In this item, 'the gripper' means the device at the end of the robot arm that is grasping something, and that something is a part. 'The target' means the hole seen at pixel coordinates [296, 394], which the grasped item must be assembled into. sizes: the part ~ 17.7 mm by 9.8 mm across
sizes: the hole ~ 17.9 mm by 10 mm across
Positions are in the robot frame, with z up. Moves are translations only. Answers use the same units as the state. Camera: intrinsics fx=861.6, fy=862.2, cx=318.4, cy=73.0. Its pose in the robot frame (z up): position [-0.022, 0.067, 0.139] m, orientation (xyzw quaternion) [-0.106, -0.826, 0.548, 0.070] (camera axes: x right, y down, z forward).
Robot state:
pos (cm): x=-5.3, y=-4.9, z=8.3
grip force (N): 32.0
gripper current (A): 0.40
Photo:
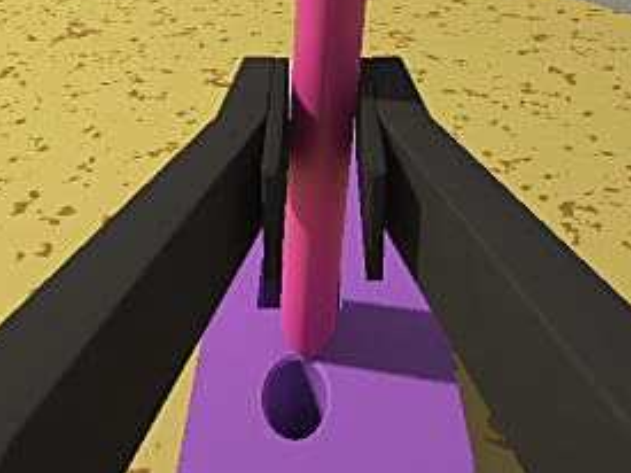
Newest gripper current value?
0.40 A
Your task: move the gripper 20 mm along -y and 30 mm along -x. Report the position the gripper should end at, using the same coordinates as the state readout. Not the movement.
x=-8.3, y=-6.9, z=8.3
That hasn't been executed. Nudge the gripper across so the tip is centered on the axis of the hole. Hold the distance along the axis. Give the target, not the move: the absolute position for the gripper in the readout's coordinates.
x=-4.7, y=-3.3, z=8.3
